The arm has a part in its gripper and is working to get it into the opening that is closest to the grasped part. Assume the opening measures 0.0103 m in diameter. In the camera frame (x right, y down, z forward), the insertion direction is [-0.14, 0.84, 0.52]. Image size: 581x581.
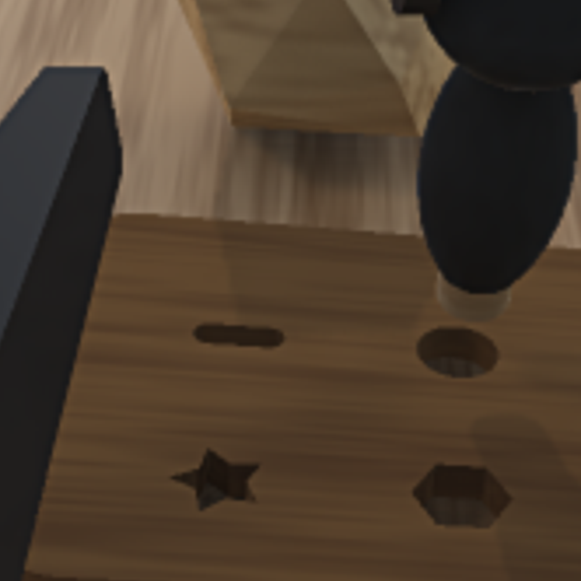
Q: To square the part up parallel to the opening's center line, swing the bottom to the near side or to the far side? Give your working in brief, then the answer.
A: Bottom at (472, 295)
30 mm back along its center line: (507, 109)
If it were straight, that would be at (504, 79)
The difference has a component of 24.7 px to the near side
At about 4.4 px/mm, that's 24.7 / 4.4 = 5.6 mm
Its rear end leans asin(5.6 / 30) = 11° that way, so its bottom points to the far side
Answer: Near side
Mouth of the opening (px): (457, 351)
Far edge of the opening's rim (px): (461, 327)
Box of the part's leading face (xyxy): [437, 269, 507, 322]
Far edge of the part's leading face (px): (476, 270)
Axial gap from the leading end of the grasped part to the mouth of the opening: 9.0 mm
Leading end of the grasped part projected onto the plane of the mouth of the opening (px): (463, 354)
